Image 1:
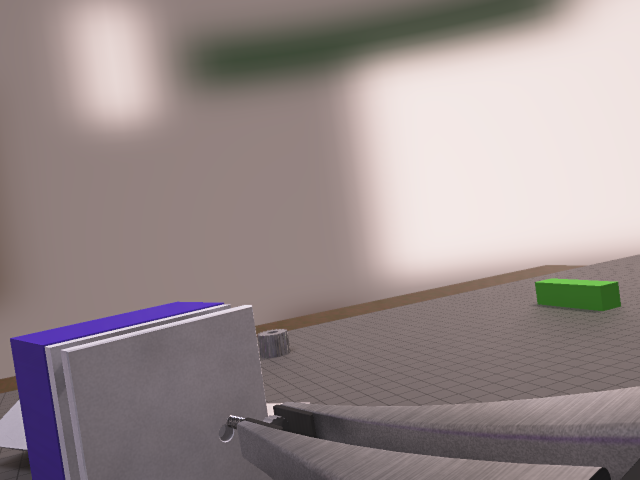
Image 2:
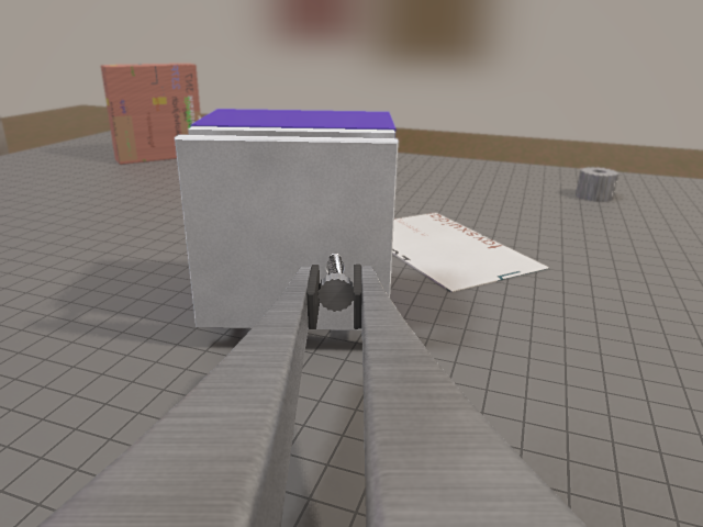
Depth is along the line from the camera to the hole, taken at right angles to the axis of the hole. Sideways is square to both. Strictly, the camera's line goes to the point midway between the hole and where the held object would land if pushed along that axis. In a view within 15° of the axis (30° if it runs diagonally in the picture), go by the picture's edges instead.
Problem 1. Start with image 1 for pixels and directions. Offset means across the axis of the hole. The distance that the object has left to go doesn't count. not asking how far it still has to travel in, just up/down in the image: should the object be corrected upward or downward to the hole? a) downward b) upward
a
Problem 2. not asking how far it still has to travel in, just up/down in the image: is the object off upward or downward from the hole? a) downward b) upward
b
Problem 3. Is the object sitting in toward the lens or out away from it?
in
